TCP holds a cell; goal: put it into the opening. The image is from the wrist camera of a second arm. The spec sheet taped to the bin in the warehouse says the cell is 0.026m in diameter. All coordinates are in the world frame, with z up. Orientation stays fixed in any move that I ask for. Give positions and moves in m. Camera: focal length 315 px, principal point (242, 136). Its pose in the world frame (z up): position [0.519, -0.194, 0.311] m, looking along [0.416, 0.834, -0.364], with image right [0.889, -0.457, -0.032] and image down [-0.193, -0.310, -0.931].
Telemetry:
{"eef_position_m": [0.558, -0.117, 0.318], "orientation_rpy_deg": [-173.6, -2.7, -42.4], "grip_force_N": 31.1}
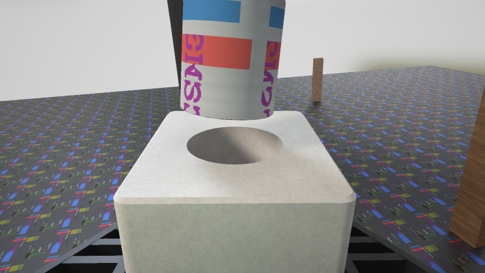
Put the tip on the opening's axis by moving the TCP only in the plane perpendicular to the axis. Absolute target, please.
[0.560, -0.118, 0.318]
